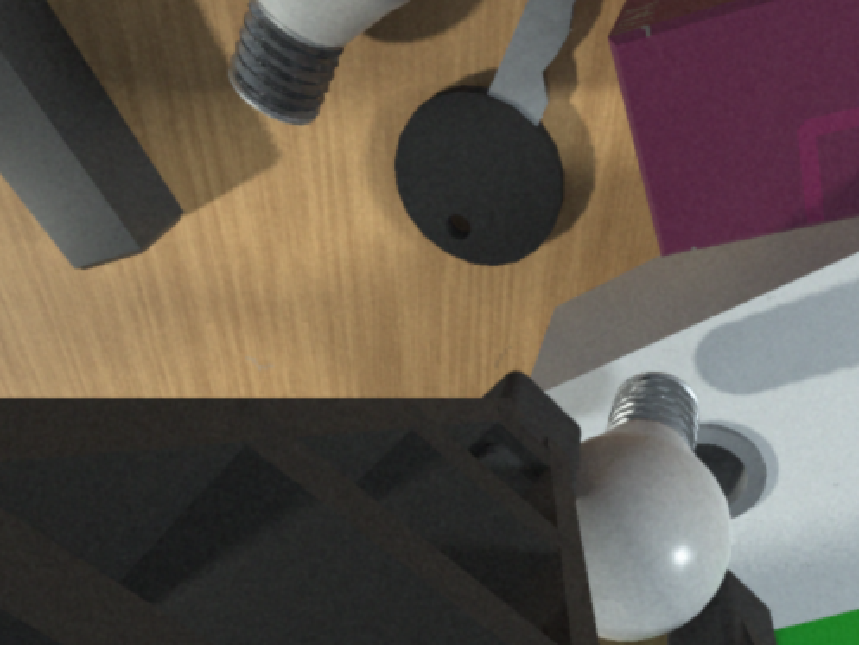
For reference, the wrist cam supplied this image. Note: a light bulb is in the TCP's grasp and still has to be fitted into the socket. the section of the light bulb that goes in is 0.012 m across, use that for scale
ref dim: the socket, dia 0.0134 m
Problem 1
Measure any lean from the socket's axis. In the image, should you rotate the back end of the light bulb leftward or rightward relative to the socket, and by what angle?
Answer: Rightward, 2°

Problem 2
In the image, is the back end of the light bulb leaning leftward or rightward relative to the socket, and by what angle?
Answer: Leftward, 2°

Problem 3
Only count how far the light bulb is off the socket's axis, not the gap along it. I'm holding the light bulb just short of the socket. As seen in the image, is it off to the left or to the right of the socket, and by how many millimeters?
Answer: To the left, 7.7 mm

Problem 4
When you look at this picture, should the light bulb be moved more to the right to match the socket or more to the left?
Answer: right

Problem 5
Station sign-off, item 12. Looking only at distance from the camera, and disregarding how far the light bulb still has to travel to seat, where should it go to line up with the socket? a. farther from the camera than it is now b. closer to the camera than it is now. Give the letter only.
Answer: a

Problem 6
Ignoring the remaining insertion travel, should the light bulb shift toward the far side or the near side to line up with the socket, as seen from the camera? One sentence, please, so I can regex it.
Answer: It should shift toward the far side.

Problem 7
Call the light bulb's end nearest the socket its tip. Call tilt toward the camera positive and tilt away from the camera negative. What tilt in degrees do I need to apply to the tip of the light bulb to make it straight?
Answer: +2°

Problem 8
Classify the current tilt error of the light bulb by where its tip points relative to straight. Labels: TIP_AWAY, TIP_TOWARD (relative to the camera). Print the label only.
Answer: TIP_AWAY

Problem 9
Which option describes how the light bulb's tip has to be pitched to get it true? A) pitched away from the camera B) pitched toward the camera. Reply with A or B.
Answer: B
